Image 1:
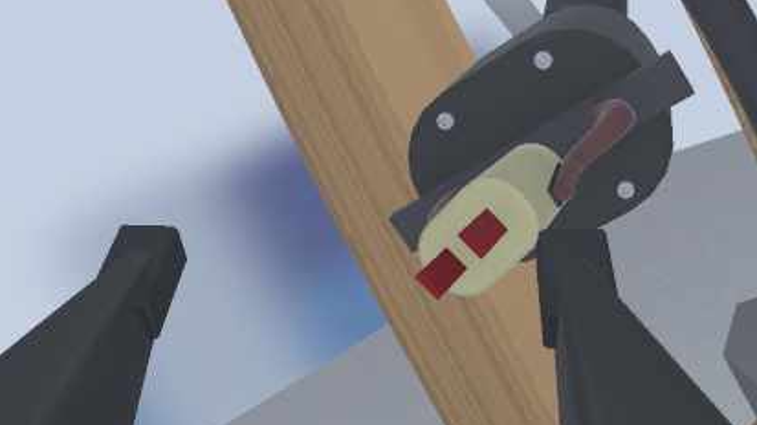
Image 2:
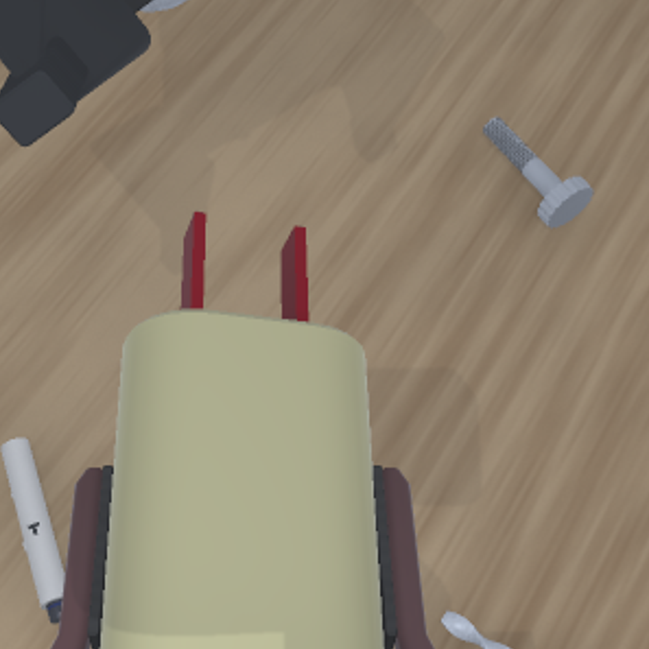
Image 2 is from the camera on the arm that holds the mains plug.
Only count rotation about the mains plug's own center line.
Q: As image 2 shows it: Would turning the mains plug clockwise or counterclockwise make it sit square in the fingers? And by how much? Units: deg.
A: 14 degrees counterclockwise
